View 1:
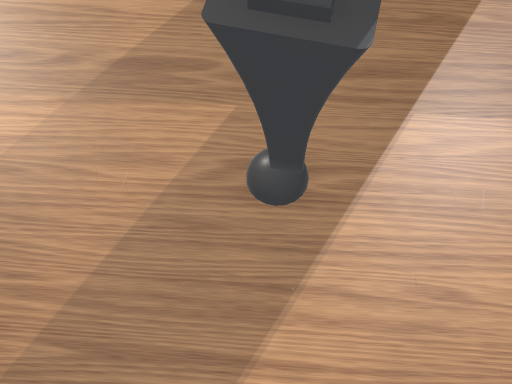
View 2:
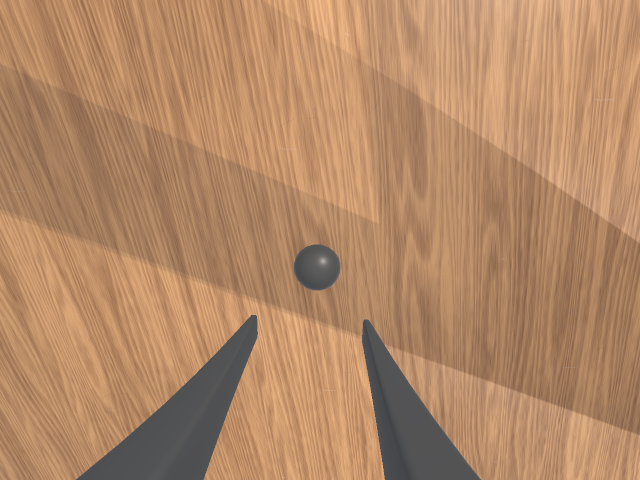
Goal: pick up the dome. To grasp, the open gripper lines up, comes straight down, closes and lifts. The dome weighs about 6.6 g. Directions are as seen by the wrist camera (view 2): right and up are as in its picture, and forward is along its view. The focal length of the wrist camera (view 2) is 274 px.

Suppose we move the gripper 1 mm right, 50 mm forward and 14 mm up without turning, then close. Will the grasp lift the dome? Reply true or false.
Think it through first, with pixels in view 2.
Open fingertips: (274, 283) and (352, 286)
Their height above the table: 12 mm
Way in: clear.
The fingers overlap it by 6 mm from their tips.
They meet a corner or a slope.
That's too steep for friction to hold.
Answer: false

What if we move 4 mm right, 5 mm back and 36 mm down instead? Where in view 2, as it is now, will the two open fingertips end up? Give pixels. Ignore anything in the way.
(262, 397) and (371, 402)

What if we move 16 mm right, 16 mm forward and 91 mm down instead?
(289, 470) and (384, 475)

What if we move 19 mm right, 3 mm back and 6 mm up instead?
(292, 315) and (399, 319)
